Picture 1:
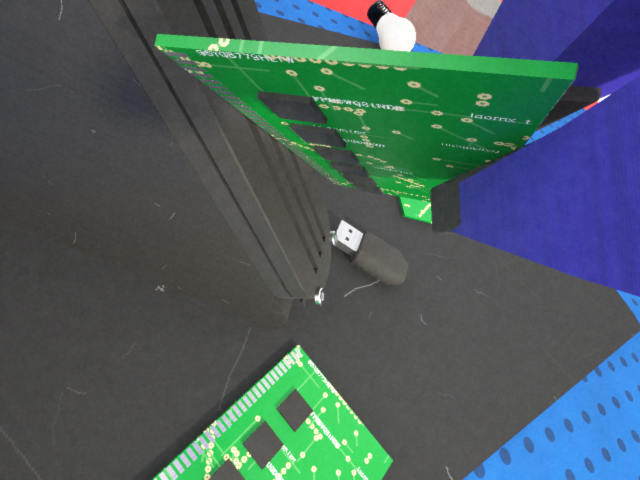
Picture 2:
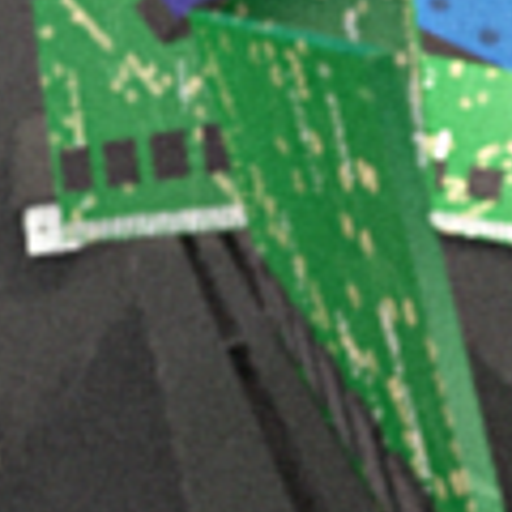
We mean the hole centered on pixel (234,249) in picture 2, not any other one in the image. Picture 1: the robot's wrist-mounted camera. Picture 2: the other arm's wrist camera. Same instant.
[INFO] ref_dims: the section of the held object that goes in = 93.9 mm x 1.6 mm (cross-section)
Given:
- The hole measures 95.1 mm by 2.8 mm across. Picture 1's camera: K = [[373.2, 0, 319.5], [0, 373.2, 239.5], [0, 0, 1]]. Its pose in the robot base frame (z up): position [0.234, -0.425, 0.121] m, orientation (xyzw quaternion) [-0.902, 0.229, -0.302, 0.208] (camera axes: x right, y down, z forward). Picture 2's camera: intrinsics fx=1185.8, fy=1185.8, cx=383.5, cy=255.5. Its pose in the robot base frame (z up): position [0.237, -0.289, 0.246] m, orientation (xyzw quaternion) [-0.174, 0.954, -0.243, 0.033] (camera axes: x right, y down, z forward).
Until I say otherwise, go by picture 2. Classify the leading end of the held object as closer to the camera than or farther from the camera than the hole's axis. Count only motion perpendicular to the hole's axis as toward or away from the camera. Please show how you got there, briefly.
Picture 2: leading end at (225, 229), hole at (234, 249)
Picture 1: leading end at (287, 144), hole at (270, 131)
Let g be the gap along the axis, d the offset away from picture 2's camera, and s the offset to the right in picture 2
s ≈ -0.7 mm
In picture 2 it looks 3.9 mm out along the axis: 0.97 g + 0.24 d = 3.9
In picture 1 it looks 3.8 mm across the axis (down is positive): 0.9 d + 0.43 s = 3.8
Solving: g = 2.9 mm, d = 4.6 mm
Answer: Farther
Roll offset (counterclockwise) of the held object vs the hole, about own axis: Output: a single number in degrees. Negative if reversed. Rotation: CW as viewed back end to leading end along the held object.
+39
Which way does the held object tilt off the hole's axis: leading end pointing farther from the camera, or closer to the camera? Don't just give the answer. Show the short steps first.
If it were straight, the held object would be seen about 77° from end-on
It's seen about 89° from end-on
Its back end leans 89 - 77 = 12° farther from the camera, so its leading end points closer to the camera
Answer: Closer
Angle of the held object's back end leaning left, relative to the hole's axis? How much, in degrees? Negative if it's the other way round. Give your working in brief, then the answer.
Leading end at (225, 229)
20 mm back along its center line: (211, 117)
If it were straight, that would be at (193, 121)
The difference has a component of 18.8 px right
At about 5.71 px/mm, that's 18.8 / 5.71 = 3.3 mm
Its back end leans asin(3.3 / 20) = 9° that way, so its leading end points left
Answer: -9
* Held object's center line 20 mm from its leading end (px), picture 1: (363, 157)
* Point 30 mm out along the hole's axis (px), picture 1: (393, 113)
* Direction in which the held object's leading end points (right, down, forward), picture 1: [-0.93, -0.22, 0.30]
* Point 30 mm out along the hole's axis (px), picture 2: (186, 83)
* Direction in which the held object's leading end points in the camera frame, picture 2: [0.11, 0.99, 0.06]
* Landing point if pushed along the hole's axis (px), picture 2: (229, 244)
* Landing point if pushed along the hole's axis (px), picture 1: (277, 146)
